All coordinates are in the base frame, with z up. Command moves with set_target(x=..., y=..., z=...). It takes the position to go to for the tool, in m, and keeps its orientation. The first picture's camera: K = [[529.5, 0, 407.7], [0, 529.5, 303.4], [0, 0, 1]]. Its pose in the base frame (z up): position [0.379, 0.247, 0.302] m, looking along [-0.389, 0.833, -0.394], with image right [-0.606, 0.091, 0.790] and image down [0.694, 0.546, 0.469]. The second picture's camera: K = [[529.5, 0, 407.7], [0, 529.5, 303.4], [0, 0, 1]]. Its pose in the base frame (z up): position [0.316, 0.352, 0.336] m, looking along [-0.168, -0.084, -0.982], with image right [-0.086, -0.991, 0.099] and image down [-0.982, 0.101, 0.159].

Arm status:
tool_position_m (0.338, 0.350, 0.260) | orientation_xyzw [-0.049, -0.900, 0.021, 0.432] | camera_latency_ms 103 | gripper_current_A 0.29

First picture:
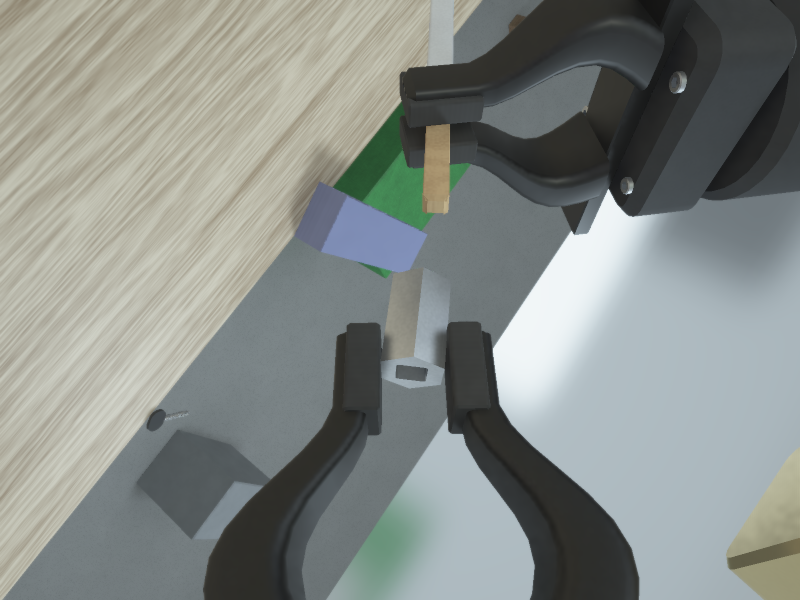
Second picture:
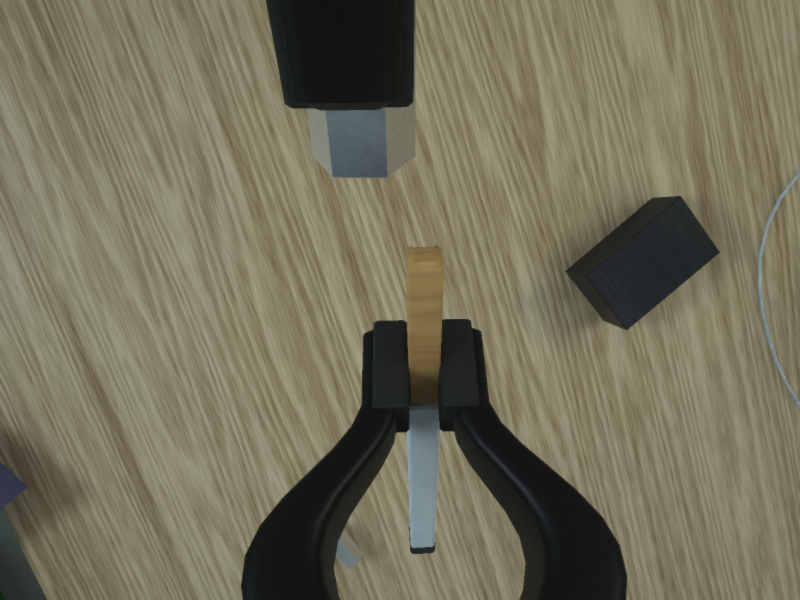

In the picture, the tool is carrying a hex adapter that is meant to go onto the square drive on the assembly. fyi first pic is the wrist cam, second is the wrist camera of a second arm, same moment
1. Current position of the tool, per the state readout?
(0.338, 0.350, 0.260)

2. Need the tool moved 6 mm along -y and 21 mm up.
set_target(x=0.338, y=0.344, z=0.281)

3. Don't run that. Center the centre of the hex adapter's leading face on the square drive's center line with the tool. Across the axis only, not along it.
set_target(x=0.336, y=0.341, z=0.263)
